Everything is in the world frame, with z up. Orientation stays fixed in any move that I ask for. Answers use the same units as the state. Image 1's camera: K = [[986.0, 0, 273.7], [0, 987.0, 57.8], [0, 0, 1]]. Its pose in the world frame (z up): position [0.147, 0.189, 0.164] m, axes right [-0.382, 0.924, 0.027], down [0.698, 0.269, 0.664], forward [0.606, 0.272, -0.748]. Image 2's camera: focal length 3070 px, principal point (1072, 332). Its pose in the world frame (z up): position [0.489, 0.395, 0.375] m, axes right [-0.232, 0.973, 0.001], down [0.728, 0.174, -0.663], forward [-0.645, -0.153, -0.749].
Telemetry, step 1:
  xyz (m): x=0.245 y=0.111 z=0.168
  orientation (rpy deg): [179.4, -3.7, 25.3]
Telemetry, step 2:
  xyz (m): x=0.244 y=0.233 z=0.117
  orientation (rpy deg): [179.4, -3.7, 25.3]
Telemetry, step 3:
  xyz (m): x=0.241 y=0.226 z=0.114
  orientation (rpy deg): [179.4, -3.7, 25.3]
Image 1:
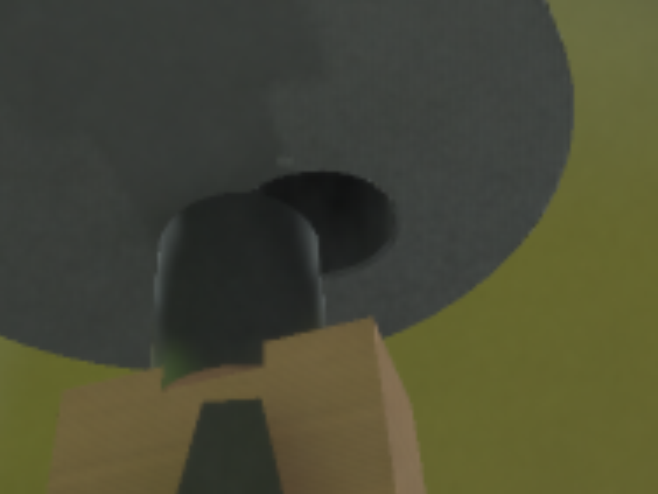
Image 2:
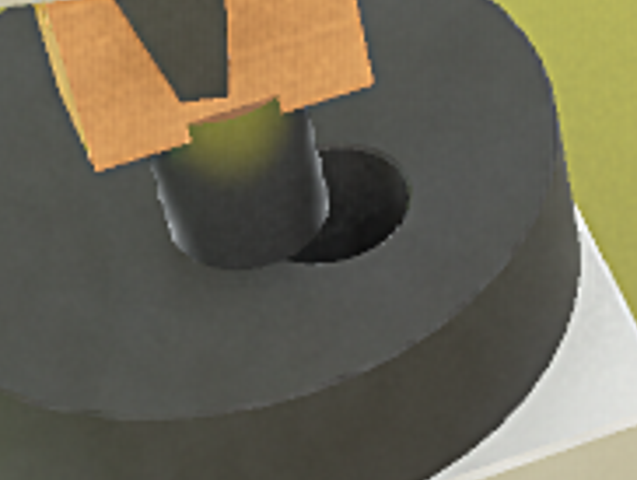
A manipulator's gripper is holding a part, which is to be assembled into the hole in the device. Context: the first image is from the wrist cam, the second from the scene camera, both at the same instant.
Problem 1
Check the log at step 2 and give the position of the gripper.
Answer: x=0.244 y=0.233 z=0.117
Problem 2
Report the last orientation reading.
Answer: [179.4, -3.7, 25.3]
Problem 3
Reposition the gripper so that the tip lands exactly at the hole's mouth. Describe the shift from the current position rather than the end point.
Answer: x=-0.006 y=0.008 z=-0.001
